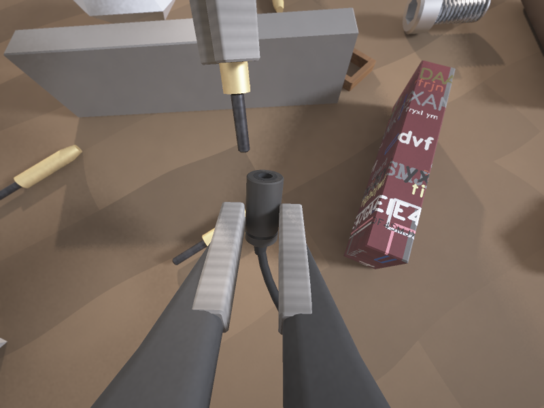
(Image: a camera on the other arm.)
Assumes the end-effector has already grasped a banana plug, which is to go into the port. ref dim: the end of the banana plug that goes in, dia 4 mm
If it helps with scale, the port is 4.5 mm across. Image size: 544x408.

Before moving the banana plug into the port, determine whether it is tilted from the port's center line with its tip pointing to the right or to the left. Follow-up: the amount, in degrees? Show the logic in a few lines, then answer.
Tip at (244, 151)
20 mm back along its center line: (236, 84)
If it were straight, that would be at (245, 84)
The difference has a component of 9.4 px to the left
At about 3.45 px/mm, that's 9.4 / 3.45 = 2.7 mm
Its back end leans asin(2.7 / 20) = 8° that way, so its tip points to the right
Answer: right, 8 degrees
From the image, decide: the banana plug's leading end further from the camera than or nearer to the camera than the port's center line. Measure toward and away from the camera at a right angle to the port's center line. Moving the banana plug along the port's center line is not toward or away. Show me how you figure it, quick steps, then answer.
Tip at (244, 151), port at (265, 175)
Gap along the axis ≈ 4.1 mm
Pushed straight in, it lands at (244, 163)
Its miss has a component of 11.6 px further from the camera
Scale that way ≈ 1.07 px/mm
Offset = 11.6 / 1.07 = 10.8 mm
Answer: further
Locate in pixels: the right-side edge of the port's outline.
(272, 176)
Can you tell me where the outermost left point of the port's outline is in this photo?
(258, 175)
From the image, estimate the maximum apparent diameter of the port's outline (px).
15 px
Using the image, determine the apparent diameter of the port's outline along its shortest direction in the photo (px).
5 px
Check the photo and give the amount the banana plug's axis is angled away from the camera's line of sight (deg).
72 degrees
